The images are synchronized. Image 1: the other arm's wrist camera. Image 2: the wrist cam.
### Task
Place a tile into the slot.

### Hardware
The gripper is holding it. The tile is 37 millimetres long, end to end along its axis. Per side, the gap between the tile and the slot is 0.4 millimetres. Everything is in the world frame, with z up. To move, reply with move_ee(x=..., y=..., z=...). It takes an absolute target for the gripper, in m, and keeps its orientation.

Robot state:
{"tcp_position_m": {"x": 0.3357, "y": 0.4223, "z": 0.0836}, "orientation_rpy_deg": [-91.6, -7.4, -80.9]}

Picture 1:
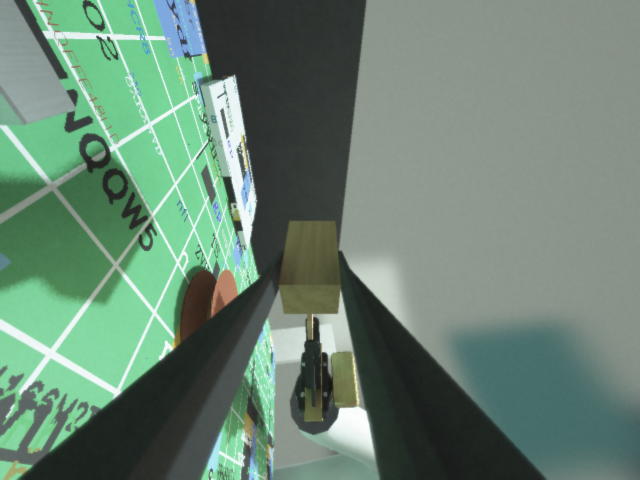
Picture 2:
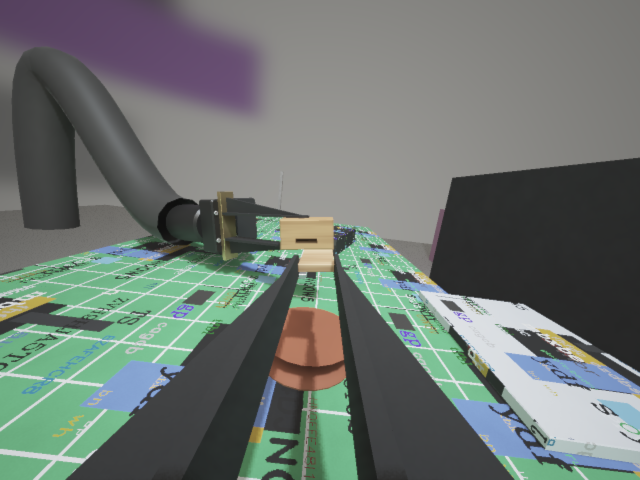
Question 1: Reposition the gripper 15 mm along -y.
move_ee(x=0.3357, y=0.4073, z=0.0836)
